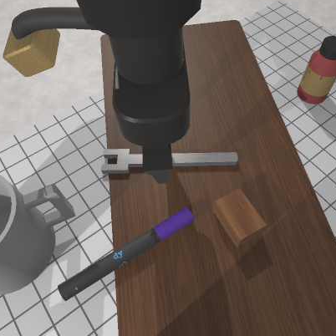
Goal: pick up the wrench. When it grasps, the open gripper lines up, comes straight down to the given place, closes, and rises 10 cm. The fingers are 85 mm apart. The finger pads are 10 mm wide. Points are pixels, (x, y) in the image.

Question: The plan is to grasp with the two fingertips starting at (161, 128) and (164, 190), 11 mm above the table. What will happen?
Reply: The fingers miss it, and close on air.
